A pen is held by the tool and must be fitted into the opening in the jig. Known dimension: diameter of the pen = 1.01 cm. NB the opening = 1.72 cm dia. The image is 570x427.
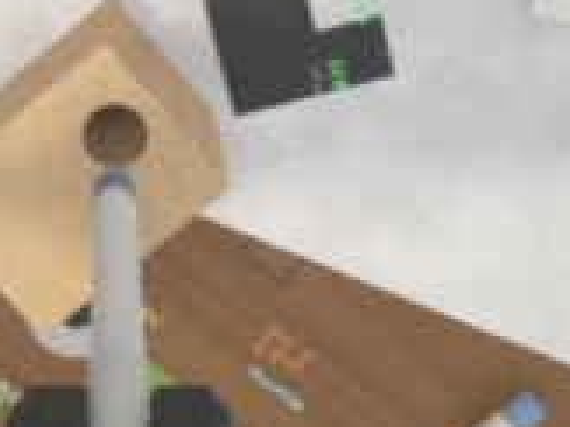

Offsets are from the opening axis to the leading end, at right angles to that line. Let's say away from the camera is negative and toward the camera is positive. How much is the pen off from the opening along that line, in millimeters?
-13.5 mm
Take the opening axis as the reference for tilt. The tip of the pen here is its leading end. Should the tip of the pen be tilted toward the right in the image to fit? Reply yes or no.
yes
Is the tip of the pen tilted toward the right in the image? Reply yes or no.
no
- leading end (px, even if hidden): (114, 185)
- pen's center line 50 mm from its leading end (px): (116, 294)
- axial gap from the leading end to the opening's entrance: 0.3 mm
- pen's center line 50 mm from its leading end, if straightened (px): (106, 290)
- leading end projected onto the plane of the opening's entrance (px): (114, 185)
